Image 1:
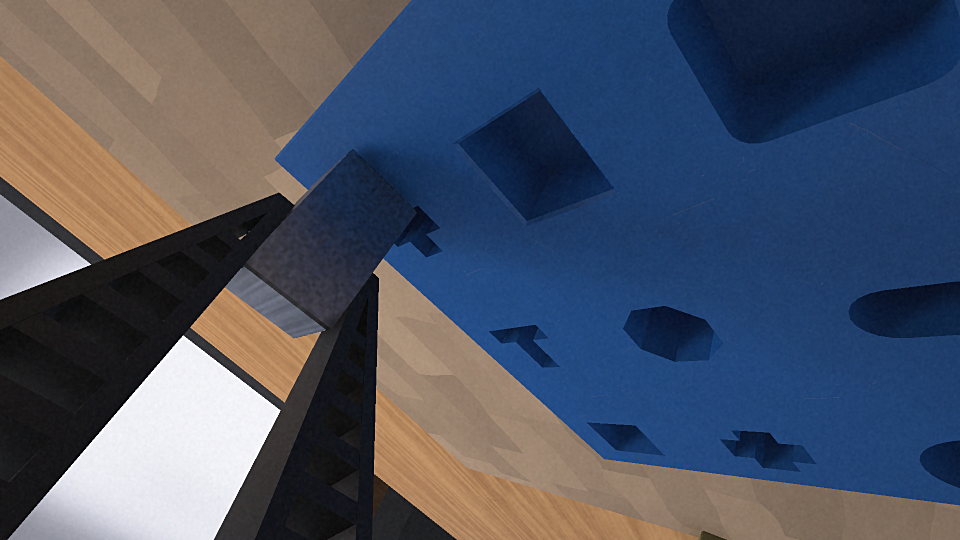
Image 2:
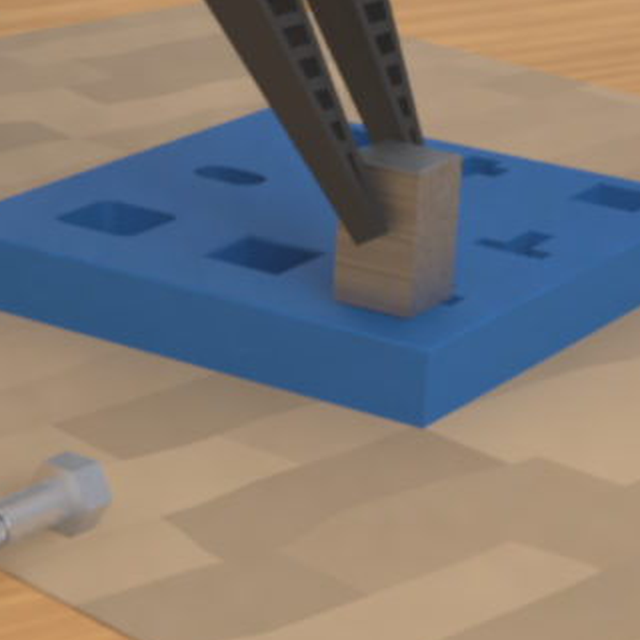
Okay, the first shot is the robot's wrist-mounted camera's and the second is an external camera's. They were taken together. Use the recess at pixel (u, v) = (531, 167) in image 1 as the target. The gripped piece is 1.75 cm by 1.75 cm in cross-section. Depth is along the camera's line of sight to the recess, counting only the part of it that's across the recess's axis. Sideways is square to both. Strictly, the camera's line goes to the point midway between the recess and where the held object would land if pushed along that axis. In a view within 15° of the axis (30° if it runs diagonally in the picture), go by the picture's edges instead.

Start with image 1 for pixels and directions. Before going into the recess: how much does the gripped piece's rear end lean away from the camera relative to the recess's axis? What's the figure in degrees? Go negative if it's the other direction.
0
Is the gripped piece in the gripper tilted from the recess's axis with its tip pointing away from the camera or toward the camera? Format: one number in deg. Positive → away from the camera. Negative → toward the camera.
0
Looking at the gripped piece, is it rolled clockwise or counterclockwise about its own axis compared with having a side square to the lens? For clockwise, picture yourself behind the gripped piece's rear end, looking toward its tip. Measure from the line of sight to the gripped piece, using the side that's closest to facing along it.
Clockwise
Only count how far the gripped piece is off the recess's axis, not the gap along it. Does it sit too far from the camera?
Yes.
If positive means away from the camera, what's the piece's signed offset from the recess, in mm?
+34.1 mm
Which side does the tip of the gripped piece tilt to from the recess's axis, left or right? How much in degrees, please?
0°
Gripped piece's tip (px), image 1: (367, 194)
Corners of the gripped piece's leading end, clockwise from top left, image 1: (322, 179), (354, 150), (415, 209), (377, 230)
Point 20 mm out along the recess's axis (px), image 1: (480, 255)
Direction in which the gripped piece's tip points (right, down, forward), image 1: [0.41, -0.72, 0.56]
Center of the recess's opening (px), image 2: (262, 253)
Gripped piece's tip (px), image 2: (391, 301)
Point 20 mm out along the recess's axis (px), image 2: (267, 164)
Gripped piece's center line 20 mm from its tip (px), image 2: (398, 206)
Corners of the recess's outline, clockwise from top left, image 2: (200, 255), (249, 234), (324, 252), (276, 273)
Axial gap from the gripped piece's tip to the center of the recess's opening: 1.1 mm
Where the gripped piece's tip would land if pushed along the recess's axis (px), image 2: (391, 306)
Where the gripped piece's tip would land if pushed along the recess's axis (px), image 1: (369, 190)
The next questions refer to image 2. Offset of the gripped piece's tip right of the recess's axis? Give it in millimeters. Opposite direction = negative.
+27.3
